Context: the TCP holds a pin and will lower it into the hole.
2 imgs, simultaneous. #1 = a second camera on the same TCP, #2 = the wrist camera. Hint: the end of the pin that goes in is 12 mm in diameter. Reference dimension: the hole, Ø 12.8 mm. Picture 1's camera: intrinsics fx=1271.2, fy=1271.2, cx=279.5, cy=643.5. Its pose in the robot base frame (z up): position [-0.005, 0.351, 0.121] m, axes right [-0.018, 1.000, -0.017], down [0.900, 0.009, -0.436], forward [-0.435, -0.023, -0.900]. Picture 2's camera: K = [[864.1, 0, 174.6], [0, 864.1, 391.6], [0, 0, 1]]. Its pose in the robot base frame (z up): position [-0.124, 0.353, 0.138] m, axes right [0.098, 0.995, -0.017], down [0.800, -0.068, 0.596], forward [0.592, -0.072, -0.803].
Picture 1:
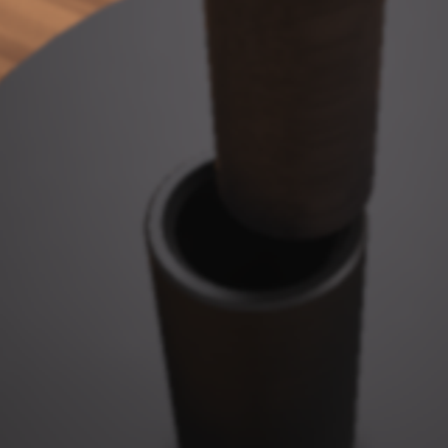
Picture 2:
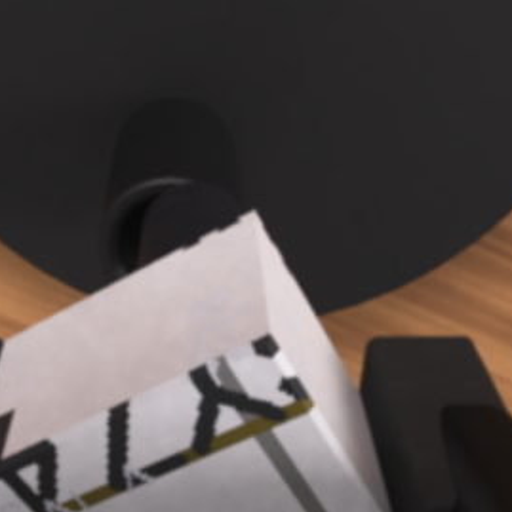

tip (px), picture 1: [295, 179]
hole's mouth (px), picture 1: [255, 219]
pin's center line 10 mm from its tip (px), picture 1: [294, 70]
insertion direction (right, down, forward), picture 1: [0.02, 0.44, 0.90]
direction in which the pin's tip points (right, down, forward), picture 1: [0.02, 0.44, 0.90]
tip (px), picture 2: [195, 232]
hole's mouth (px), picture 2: [171, 250]
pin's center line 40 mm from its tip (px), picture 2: [195, 468]
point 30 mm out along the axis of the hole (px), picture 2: [163, 407]
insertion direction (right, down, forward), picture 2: [0.02, -0.60, 0.80]
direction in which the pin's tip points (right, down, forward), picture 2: [0.02, -0.60, 0.80]
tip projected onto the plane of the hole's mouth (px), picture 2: [195, 227]
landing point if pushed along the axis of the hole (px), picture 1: [295, 193]
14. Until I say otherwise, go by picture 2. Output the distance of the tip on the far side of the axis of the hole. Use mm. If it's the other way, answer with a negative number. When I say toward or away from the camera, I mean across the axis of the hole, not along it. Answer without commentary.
-3
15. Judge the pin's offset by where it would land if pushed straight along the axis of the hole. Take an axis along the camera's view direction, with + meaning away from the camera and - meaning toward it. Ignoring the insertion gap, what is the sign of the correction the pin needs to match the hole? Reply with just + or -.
+
